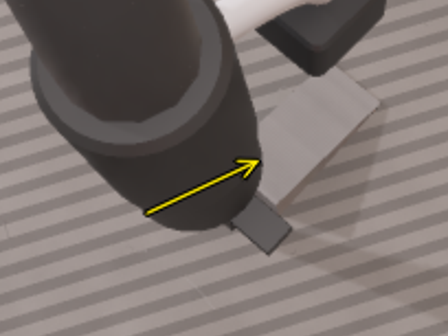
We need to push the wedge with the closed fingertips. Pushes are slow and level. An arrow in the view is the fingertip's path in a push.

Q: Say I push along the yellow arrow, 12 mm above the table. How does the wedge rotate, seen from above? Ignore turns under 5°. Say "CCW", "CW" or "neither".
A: neither
